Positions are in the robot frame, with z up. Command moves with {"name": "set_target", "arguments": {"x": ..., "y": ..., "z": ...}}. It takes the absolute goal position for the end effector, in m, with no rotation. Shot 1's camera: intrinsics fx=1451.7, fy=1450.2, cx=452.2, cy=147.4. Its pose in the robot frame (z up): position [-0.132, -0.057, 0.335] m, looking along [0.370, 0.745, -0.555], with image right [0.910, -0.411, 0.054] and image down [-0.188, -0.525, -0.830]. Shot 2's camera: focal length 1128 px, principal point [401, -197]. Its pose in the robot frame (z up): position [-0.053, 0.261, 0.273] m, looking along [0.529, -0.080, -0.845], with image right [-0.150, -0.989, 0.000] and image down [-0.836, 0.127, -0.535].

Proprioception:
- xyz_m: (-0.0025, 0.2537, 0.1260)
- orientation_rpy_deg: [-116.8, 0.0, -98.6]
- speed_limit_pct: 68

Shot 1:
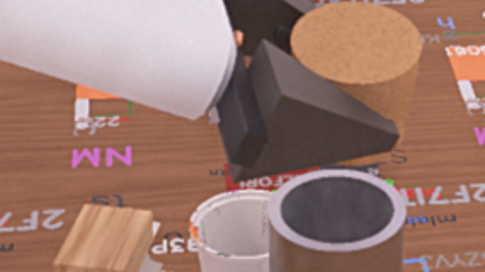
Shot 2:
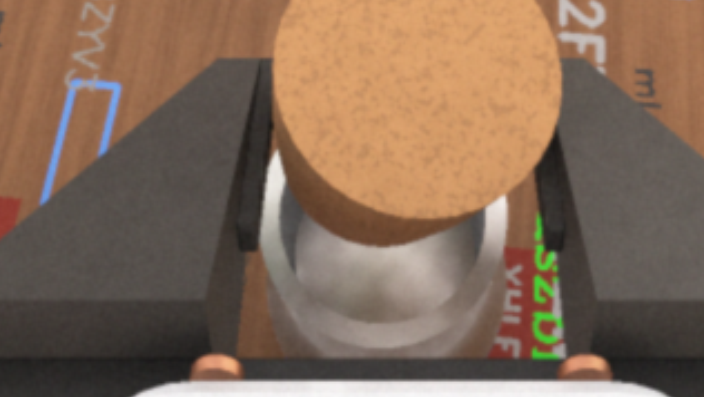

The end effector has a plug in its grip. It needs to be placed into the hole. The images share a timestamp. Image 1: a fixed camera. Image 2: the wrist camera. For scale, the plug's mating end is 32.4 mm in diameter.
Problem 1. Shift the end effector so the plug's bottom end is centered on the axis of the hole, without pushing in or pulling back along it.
{"name": "set_target", "arguments": {"x": -0.0062, "y": 0.2543, "z": 0.1260}}
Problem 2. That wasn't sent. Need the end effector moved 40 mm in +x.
{"name": "set_target", "arguments": {"x": 0.0375, "y": 0.2537, "z": 0.1260}}
